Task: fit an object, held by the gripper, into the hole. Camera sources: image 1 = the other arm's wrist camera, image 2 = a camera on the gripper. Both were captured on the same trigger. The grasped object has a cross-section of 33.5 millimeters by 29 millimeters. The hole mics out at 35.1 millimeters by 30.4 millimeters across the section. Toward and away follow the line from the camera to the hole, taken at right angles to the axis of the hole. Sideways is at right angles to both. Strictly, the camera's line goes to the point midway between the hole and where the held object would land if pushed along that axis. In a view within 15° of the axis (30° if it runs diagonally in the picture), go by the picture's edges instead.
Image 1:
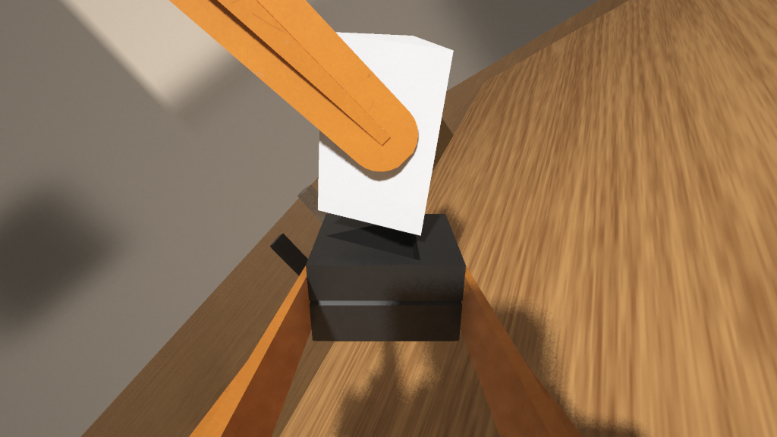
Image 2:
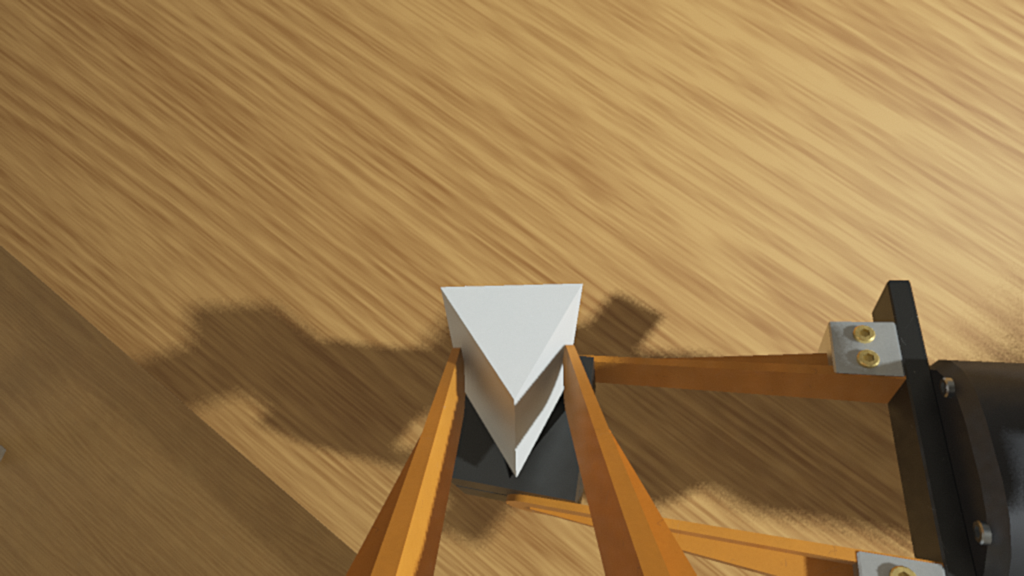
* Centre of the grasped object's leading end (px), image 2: (514, 412)
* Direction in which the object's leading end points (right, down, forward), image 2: [0.02, 0.60, 0.80]

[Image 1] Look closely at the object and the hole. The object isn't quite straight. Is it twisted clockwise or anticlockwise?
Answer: anticlockwise

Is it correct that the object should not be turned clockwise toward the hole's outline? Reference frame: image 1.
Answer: No
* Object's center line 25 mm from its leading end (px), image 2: (513, 374)
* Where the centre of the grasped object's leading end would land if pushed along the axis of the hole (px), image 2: (519, 422)
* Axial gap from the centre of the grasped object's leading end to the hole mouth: 9 mm
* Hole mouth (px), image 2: (522, 414)
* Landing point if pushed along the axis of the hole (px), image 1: (377, 235)
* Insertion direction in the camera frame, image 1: [0.00, 0.92, 0.38]

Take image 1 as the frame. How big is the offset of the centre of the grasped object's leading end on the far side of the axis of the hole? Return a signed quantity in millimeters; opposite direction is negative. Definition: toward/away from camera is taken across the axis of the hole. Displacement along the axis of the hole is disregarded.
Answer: 0

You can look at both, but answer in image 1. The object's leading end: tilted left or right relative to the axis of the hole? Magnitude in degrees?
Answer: 6° left

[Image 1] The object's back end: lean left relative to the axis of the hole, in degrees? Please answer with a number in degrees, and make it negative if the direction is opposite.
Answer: -6
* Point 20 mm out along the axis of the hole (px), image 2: (512, 391)
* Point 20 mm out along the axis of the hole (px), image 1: (385, 178)
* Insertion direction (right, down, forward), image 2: [0.17, 0.53, 0.83]
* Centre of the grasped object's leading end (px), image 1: (377, 209)

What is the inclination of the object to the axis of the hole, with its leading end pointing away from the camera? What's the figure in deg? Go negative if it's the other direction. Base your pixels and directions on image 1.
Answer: 7

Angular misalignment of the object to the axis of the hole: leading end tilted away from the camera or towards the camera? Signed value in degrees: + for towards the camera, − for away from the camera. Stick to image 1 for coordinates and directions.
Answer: -7
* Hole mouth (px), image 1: (385, 235)
